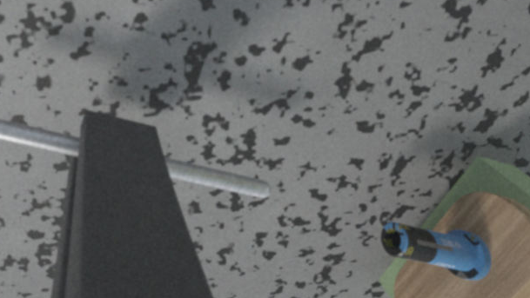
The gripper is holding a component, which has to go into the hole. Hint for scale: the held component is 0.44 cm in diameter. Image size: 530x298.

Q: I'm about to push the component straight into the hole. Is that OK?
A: No. Move the component 5.3 mm toward the bottom of the picture. Then slide it straight in.
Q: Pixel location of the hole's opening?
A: (392, 239)
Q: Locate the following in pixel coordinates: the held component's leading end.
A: (269, 190)
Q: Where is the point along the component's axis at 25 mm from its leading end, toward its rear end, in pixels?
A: (179, 170)
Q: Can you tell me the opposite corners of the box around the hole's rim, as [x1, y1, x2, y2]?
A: [384, 228, 401, 249]
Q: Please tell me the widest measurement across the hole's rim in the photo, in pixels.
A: 21
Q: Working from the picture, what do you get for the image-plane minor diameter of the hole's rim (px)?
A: 16
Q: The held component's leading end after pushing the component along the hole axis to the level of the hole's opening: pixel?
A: (393, 218)
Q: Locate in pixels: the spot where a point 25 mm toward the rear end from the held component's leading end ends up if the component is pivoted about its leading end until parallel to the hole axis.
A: (179, 169)
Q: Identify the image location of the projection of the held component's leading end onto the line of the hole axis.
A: (266, 211)
